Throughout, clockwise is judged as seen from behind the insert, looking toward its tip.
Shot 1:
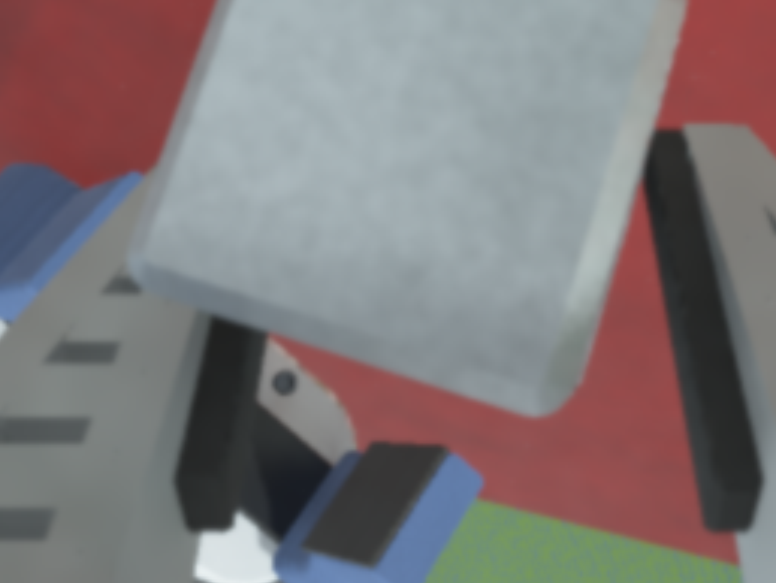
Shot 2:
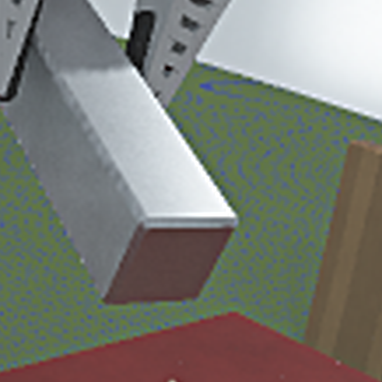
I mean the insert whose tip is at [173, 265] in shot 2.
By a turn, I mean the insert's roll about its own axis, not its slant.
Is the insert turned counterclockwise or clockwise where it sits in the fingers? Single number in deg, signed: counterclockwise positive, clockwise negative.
-18
